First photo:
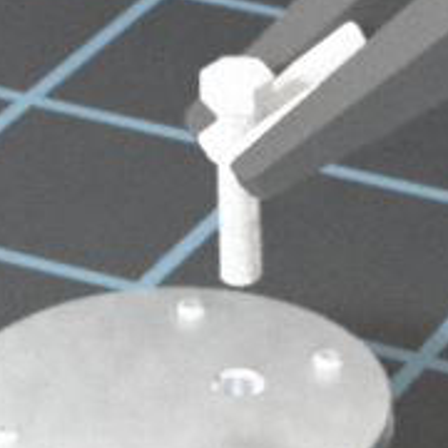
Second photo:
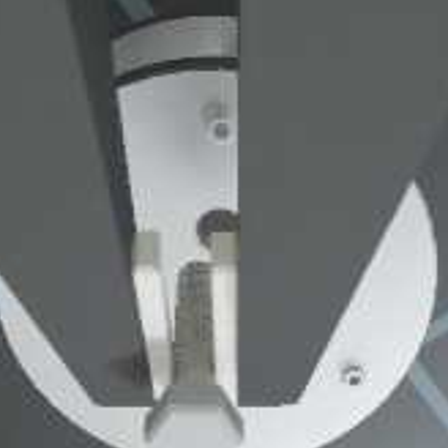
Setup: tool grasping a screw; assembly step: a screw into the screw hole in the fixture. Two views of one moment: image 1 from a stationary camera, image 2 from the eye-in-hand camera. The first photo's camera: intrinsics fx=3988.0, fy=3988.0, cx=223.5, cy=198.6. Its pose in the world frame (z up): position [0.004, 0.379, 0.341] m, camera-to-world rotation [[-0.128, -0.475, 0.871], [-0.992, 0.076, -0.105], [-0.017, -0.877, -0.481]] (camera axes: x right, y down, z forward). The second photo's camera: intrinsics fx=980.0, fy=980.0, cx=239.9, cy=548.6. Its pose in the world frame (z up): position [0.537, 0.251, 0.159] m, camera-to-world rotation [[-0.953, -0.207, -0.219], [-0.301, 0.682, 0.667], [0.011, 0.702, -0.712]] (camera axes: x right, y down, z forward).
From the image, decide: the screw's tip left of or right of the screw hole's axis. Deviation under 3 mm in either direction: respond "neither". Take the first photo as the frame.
neither

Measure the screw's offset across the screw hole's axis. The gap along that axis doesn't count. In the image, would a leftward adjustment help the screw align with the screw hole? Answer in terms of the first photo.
Yes

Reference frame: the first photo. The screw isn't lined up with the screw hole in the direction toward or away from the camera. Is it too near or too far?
Too far

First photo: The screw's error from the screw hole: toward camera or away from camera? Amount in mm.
Away from camera, 3 mm.
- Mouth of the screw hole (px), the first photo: (237, 383)
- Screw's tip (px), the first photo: (241, 275)
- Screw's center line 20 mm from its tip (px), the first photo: (239, 158)
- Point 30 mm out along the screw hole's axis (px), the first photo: (234, 211)
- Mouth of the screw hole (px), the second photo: (219, 232)
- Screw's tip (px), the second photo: (199, 279)
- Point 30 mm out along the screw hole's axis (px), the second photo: (219, 347)
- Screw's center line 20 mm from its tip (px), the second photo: (196, 366)
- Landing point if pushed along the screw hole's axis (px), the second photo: (201, 219)
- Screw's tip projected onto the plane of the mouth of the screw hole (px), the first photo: (242, 372)
